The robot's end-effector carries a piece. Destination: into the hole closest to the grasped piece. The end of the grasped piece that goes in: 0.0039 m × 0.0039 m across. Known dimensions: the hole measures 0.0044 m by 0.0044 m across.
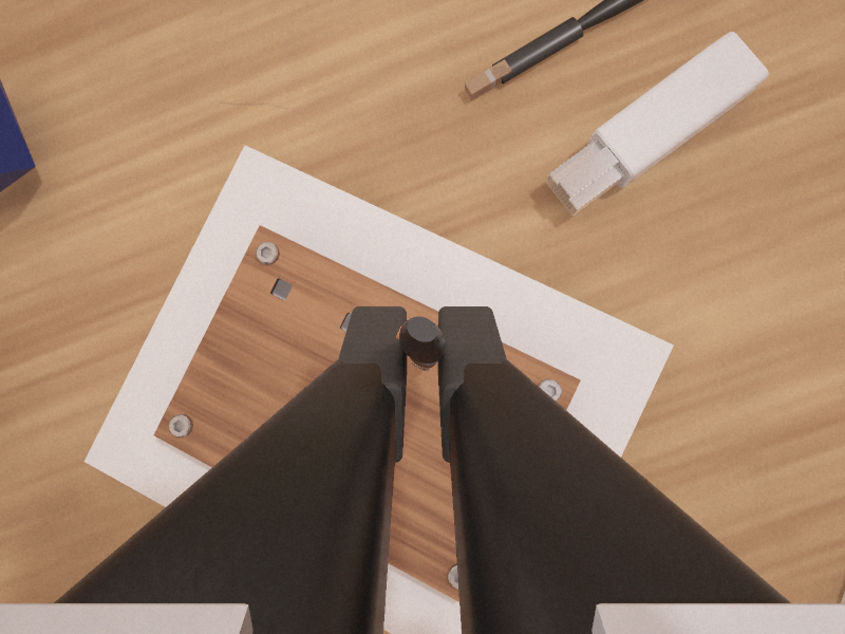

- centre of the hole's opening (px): (423, 359)
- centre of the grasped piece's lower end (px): (422, 359)
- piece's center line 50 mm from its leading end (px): (422, 347)
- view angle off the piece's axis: 2 degrees
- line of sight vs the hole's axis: 5 degrees
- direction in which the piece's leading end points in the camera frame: [0.00, 0.11, 0.99]
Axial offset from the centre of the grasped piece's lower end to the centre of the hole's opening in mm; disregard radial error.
Unclear when looking along the axis: roughly 0 to 13 mm. A look from the side would help.
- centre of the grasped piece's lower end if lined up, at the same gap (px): (422, 359)
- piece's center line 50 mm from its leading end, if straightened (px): (393, 359)
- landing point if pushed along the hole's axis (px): (423, 359)
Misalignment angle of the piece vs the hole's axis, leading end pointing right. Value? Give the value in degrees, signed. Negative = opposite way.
-5
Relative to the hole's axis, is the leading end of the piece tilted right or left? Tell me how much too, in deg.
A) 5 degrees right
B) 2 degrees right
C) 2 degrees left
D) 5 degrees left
D
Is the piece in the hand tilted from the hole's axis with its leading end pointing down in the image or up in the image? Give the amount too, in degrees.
down, 2 degrees
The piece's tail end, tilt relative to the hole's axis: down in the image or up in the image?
up
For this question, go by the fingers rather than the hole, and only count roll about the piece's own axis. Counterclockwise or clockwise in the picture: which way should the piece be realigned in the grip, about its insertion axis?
counterclockwise
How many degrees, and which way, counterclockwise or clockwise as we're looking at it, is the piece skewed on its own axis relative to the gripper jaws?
26 degrees clockwise
